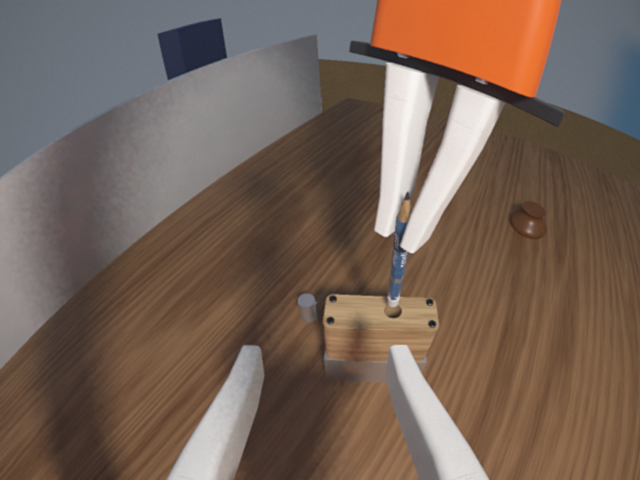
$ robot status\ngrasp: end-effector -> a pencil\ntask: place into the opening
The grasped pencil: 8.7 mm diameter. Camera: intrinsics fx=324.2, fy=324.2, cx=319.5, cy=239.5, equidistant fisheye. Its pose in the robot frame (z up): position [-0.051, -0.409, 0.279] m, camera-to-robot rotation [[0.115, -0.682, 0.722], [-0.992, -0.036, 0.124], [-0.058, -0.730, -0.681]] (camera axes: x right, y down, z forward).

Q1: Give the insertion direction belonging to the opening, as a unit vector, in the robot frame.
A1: [0.00, 0.00, -1.00]
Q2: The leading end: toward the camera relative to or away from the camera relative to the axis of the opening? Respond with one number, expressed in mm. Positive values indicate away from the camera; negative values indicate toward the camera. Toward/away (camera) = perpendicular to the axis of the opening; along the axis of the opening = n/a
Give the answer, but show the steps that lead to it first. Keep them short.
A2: Leading end at [392, 302], opening at [393, 310]
Gap along the axis ≈ 5.3 mm
Pushed straight in, it lands at [391, 306]
Its miss has a component of 4.3 px away from the camera
Scale that way ≈ 1.08 px/mm
Offset = 4.3 / 1.08 = 4.0 mm
So: 4.0
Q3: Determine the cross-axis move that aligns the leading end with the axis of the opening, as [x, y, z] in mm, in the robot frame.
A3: [-4.2, -0.7, 0.0]
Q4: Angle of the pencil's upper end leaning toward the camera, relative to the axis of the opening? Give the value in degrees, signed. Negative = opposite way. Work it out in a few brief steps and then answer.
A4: If it were straight, the pencil would be seen about 37° from end-on
It's seen about 25° from end-on
Its upper end leans 37 - 25 = 12° toward the camera, so its leading end points away from the camera
So: 12
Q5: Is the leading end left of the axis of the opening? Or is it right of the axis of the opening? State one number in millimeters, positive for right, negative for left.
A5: -1.5
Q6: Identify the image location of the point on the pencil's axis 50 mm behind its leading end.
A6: [398, 268]
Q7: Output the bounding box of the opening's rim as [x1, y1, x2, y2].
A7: [384, 303, 401, 318]
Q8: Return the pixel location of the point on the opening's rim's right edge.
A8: [401, 312]
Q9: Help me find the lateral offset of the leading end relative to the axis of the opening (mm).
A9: 4.3 mm
